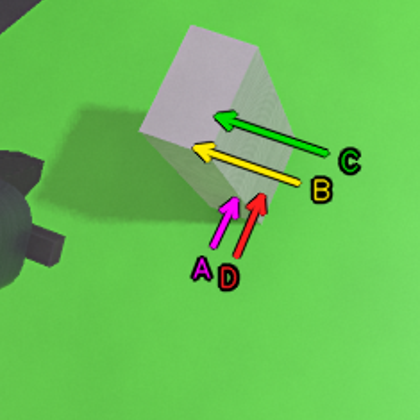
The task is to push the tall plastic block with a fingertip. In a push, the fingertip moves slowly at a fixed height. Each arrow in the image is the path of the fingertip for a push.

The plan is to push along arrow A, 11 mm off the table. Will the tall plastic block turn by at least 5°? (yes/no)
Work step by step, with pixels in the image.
The push goes from (213, 246) to (234, 200).
In the image, it goes mostly up.
The center of mass is at (230, 137). Projected to the push's height, it's at (250, 167).
The push's line passes through the center of mass.
Pushing up, through the center of mass, slides it with almost no turn.
Answer: no
